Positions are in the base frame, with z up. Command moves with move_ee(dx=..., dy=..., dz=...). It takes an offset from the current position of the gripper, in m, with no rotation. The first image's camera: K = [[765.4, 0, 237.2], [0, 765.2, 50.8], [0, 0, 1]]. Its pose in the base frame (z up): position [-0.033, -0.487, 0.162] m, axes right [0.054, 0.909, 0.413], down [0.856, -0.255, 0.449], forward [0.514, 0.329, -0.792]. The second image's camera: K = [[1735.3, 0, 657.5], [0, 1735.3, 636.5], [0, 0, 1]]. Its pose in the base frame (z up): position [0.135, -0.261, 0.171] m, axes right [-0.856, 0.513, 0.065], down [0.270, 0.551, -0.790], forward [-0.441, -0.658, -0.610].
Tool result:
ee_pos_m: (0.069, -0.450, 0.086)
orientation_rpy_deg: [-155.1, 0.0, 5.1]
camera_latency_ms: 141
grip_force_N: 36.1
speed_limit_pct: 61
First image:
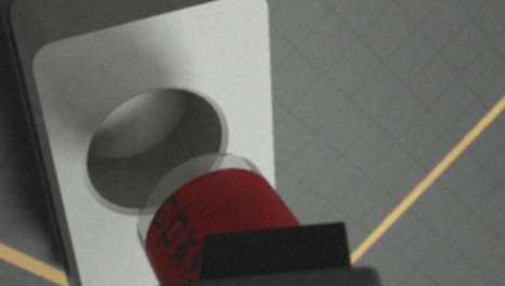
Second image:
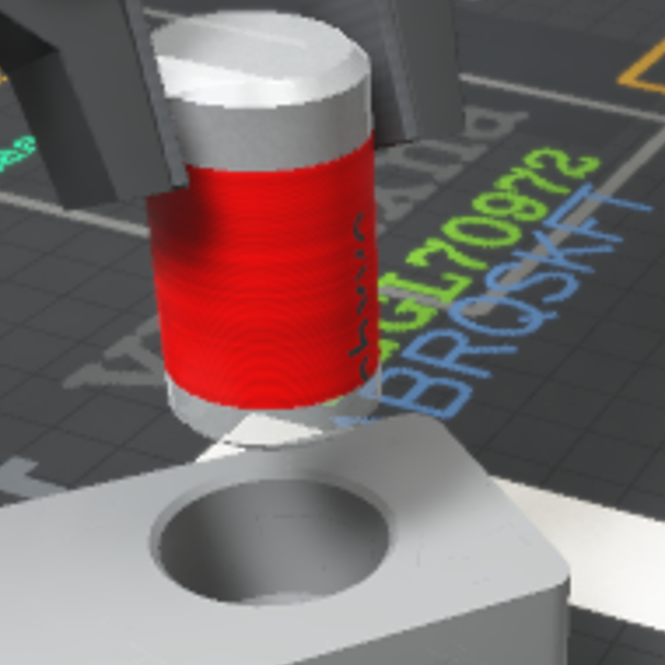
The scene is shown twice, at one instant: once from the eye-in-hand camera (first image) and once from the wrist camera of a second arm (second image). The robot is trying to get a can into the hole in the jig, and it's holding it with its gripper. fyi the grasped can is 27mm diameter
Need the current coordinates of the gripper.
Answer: (0.069, -0.450, 0.086)
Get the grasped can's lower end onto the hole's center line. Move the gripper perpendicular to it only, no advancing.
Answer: move_ee(dx=0.001, dy=-0.001, dz=0.000)
